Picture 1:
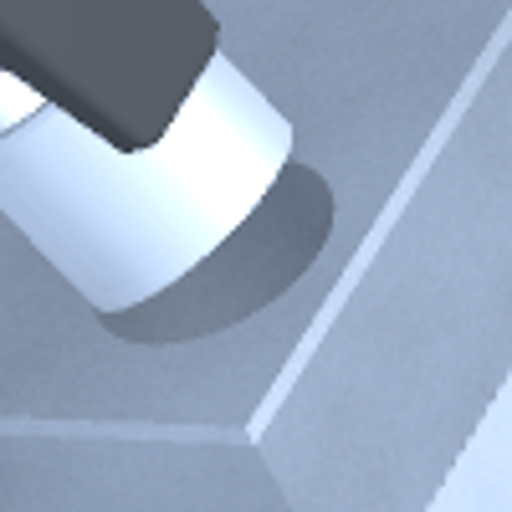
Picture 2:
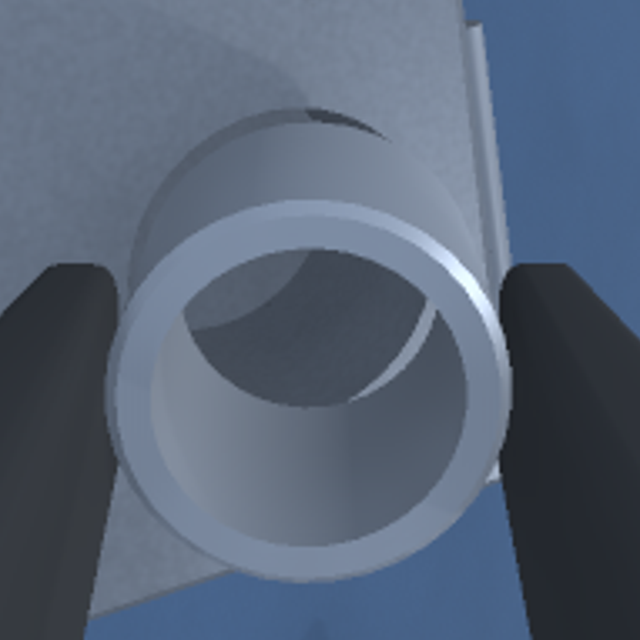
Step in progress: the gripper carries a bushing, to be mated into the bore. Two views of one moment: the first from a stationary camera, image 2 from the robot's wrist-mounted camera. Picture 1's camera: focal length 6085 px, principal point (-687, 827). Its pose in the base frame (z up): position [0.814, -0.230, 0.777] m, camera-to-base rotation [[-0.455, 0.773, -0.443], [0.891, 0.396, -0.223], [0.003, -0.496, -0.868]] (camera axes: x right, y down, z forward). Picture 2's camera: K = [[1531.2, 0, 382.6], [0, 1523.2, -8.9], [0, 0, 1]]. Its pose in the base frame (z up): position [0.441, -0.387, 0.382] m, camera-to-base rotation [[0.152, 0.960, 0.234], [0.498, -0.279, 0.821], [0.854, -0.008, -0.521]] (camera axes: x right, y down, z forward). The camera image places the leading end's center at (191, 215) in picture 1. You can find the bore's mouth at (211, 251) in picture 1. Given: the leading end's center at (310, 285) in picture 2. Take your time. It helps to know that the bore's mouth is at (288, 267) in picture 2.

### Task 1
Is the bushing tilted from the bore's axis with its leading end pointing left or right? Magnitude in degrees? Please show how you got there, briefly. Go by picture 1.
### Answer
Leading end at (191, 215)
10 mm back along its center line: (118, 140)
If it were straight, that would be at (146, 136)
The difference has a component of 25.7 px left
At about 11.11 px/mm, that's 25.7 / 11.11 = 2.3 mm
Its tail end leans asin(2.3 / 10) = 13° that way, so its leading end points right
Answer: 13 degrees right
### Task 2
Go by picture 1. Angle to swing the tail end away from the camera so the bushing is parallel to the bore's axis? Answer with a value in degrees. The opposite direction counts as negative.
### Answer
-17
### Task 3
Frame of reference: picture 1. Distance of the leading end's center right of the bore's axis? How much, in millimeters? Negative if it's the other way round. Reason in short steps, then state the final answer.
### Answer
Leading end at (191, 215), bore at (211, 251)
Gap along the axis ≈ 4.5 mm
Pushed straight in, it lands at (211, 250)
Its miss has a component of 0.2 px right
Scale that way ≈ 10.99 px/mm
Offset = 0.2 / 10.99 = 0.0 mm
Answer: 0.0
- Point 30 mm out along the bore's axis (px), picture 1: (74, 10)
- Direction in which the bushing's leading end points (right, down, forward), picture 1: [0.70, 0.66, 0.26]
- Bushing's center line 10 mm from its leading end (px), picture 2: (309, 336)
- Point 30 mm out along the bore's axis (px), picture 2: (471, 414)
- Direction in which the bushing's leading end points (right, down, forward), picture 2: [-0.05, -0.15, 0.99]
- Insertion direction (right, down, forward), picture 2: [-0.40, -0.12, 0.91]
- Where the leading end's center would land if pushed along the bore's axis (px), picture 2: (288, 267)
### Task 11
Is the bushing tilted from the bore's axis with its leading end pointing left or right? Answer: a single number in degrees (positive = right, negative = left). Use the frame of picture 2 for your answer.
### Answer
21
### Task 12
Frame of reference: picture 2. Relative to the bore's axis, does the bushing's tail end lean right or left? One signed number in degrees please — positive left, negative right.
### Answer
21
